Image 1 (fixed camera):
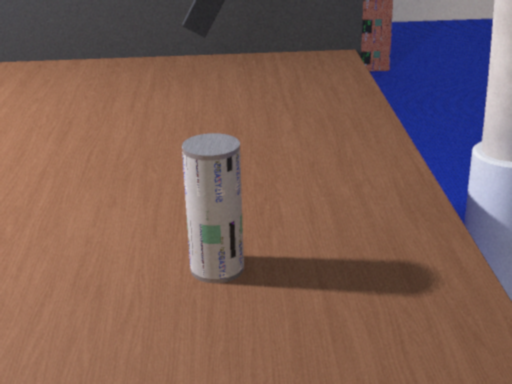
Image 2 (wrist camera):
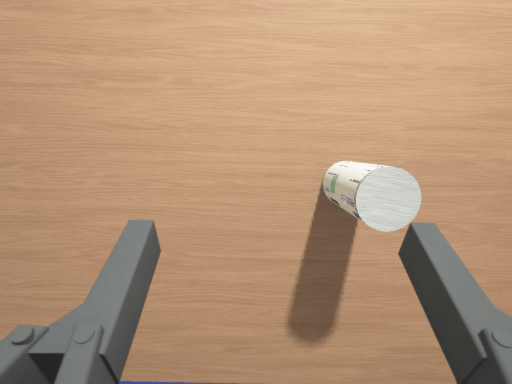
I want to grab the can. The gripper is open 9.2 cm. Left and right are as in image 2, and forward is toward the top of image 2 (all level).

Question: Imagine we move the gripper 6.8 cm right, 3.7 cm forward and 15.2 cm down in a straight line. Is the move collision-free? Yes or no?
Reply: Yes
